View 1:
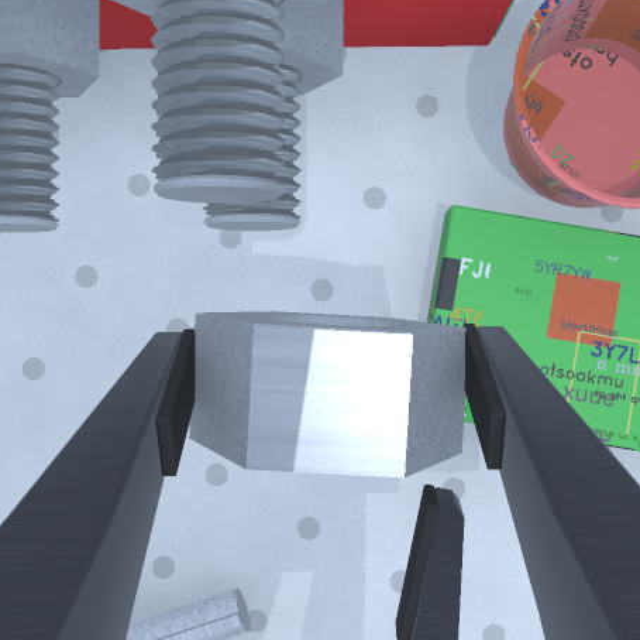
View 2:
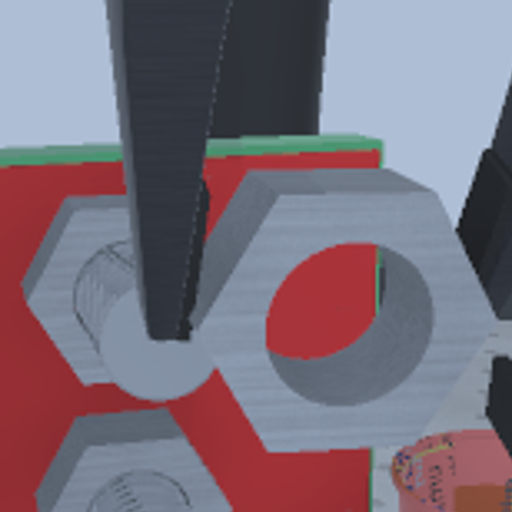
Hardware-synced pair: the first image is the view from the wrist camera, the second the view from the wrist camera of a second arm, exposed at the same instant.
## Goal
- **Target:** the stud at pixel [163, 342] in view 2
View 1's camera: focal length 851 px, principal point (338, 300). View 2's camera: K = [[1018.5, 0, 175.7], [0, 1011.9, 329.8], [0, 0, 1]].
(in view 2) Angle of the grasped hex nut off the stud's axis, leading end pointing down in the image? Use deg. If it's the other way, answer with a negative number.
-3
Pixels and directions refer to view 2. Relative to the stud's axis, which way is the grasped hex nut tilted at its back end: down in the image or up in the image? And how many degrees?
3° down
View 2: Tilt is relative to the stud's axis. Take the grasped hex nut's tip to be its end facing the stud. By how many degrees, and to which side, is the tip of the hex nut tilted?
3° to the right
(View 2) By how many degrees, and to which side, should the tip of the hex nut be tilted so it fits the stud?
3° to the left
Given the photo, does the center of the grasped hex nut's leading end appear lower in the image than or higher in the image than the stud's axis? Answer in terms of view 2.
Higher
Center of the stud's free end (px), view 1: (219, 195)
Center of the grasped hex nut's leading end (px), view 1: (332, 320)
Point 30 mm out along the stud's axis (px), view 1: (219, 363)
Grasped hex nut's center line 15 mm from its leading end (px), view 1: (327, 412)
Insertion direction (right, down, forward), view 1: [-0.01, -1.00, 0.02]
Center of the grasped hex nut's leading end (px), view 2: (311, 287)
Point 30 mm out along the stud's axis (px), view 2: (200, 395)
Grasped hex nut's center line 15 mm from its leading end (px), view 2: (339, 315)
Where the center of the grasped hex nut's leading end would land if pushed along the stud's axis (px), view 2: (271, 260)
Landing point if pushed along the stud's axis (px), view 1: (332, 182)
